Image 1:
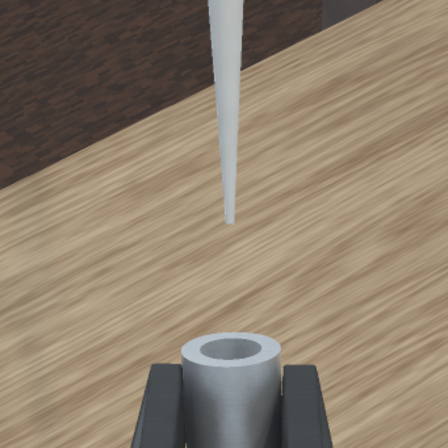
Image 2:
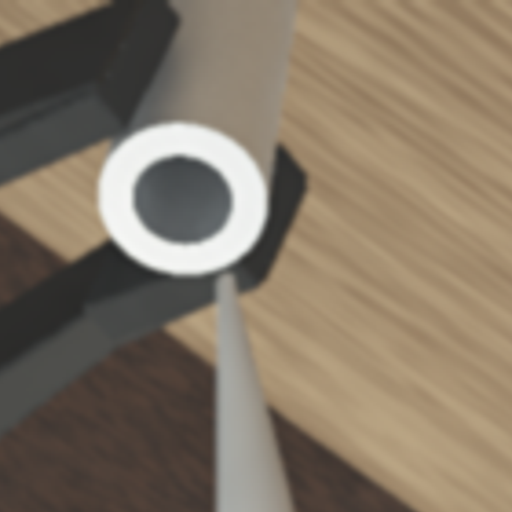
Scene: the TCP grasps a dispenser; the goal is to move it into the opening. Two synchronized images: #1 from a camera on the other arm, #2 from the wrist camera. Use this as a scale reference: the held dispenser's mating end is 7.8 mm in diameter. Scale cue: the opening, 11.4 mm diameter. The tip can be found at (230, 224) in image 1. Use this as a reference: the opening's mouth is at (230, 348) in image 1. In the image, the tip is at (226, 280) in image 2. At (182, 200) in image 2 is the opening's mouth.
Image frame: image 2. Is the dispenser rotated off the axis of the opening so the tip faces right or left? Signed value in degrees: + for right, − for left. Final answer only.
-7.9
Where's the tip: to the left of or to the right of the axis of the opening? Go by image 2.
right
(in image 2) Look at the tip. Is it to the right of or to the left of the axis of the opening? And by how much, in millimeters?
right, 6.0 mm
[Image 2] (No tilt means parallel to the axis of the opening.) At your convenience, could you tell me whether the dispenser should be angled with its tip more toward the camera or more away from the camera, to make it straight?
Toward
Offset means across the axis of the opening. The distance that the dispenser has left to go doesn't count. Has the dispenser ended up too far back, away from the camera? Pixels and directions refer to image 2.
No
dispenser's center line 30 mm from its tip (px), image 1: (226, 55)
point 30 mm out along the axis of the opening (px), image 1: (224, 185)
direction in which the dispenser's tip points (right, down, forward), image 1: [0.03, 0.99, 0.15]
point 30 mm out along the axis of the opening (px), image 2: (149, 364)
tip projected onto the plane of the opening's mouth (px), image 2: (245, 165)
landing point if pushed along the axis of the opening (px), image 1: (233, 333)
